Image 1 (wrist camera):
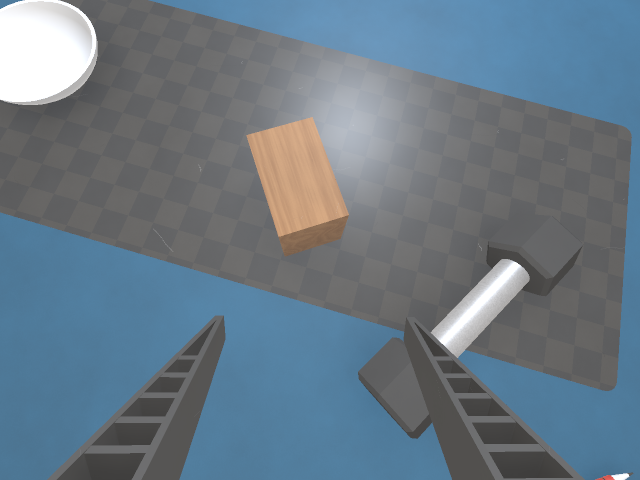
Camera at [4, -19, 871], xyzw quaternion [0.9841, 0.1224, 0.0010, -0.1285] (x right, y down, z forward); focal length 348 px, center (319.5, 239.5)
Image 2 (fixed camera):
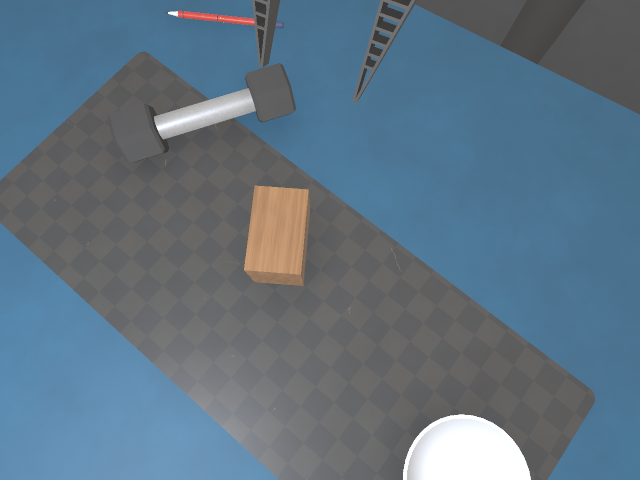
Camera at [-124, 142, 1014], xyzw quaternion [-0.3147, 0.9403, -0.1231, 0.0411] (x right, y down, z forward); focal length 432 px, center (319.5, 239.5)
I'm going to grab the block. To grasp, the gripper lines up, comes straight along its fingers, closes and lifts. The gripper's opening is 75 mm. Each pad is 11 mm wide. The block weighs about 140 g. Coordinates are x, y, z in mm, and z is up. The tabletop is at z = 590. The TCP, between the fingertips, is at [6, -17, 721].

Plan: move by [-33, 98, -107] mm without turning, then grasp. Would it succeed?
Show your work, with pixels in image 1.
Open fingertips: [255, 193] and [350, 195]
Their height above the table: 24 mm
Way in: clear.
The fingers overlap it by 51 mm from their tips.
Width at the pads: 62 mm
Once gripped, the pads press on it head-on.
Weight: about 140 g
Center of mass: [297, 191]
The pads can hold that.
Answer: Yes.

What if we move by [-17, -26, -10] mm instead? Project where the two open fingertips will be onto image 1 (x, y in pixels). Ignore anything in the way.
[171, 379] and [348, 380]

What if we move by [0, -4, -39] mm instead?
[239, 336] and [383, 337]

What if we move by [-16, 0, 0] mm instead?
[188, 317] and [368, 319]

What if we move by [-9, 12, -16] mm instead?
[221, 296] and [381, 297]

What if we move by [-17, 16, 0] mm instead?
[199, 280] and [374, 282]

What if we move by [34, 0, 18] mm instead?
[303, 349] and [507, 350]

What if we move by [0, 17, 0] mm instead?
[236, 288] and [411, 290]
